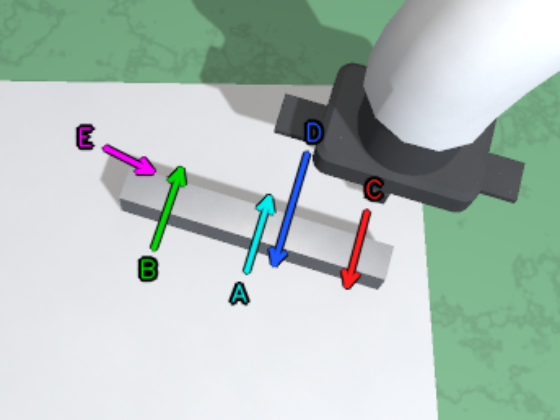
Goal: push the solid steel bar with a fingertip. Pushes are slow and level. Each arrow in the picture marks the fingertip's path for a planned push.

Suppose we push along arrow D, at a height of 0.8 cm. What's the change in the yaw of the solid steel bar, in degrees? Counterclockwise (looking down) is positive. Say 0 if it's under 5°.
-26
